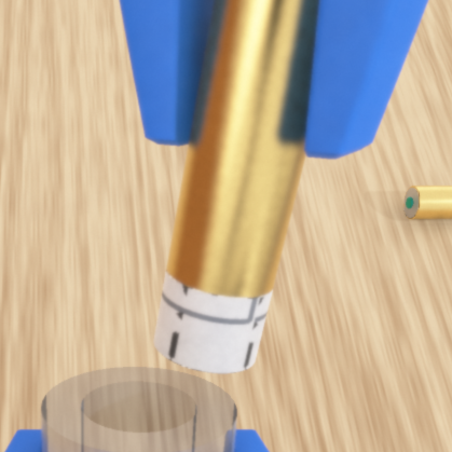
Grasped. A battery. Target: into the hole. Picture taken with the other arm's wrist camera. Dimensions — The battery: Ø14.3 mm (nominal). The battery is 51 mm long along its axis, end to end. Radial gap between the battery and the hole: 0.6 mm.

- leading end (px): [203, 351]
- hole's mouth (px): [138, 405]
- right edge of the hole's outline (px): [196, 407]
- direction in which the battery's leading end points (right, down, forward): [-0.14, 0.88, 0.45]
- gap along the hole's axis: 5.1 mm
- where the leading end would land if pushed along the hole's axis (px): [201, 384]
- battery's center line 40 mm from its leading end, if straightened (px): [223, 36]

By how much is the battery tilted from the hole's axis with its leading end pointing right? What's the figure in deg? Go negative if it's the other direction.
-8

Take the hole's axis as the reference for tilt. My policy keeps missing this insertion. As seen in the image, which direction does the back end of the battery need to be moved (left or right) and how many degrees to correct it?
Left, 8 degrees

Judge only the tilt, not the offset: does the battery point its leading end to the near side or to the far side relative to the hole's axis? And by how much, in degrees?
far side, 3°

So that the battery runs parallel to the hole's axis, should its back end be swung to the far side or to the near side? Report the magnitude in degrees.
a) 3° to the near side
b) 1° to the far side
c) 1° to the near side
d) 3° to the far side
d

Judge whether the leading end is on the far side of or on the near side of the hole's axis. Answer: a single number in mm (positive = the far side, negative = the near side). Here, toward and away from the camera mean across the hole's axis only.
7.5

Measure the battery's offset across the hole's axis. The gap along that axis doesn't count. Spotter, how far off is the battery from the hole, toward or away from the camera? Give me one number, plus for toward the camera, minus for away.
-7.5 mm

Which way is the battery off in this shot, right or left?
It's off to the right.

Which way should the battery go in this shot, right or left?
It should go left.
